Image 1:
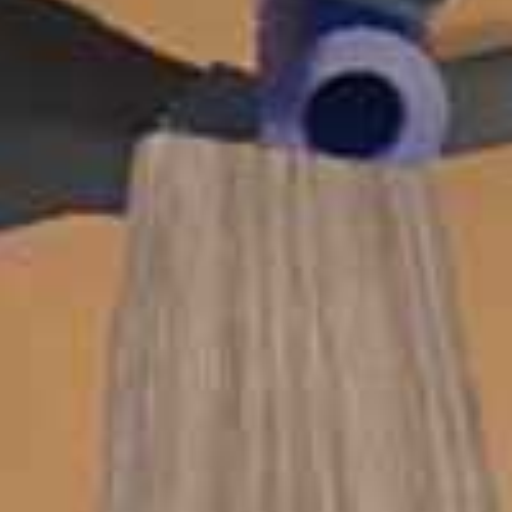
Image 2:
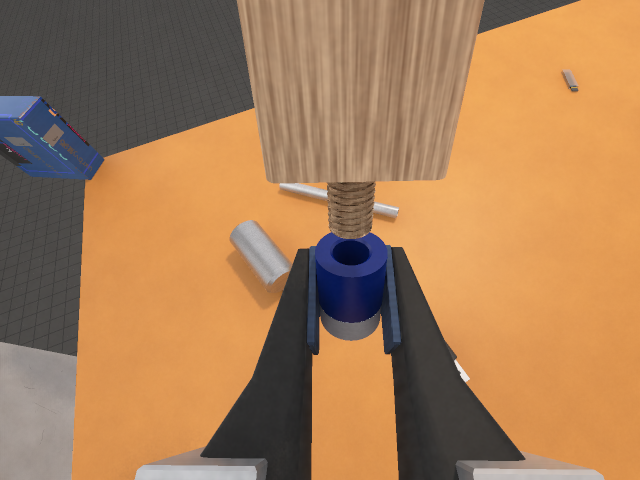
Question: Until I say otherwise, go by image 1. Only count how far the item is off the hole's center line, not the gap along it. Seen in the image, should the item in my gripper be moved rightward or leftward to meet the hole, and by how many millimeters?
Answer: Rightward, 9 mm
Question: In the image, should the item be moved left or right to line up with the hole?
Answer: Right
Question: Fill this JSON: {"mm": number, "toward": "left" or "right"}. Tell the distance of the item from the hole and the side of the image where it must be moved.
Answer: {"mm": 9, "toward": "right"}
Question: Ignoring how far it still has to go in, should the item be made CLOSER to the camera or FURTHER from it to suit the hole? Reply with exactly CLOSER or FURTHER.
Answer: FURTHER
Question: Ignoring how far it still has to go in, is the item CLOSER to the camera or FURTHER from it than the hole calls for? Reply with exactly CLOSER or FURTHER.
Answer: CLOSER
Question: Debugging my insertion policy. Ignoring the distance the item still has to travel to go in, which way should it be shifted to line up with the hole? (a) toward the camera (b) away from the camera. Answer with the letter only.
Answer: b
